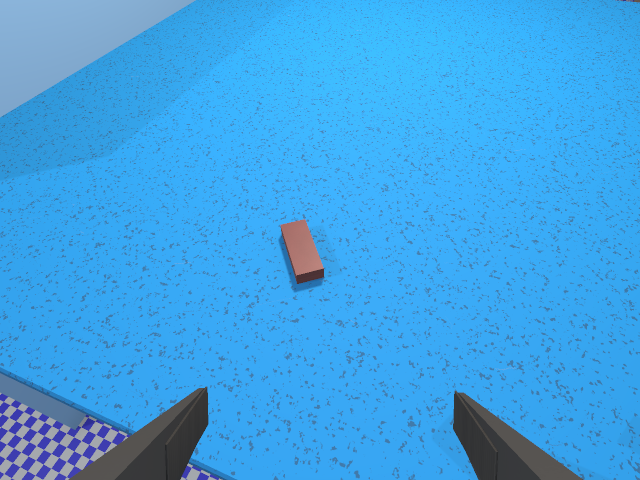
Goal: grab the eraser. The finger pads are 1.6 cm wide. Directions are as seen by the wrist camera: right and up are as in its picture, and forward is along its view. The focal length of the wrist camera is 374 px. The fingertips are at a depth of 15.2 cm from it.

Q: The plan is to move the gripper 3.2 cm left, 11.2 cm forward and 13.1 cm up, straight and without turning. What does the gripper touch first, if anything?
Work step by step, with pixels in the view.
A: Path of the gripper's tip: (329, 407) to (280, 150)
Height above the table: 9.2 cm to 9.2 cm
Nothing is in the way.
Answer: Nothing
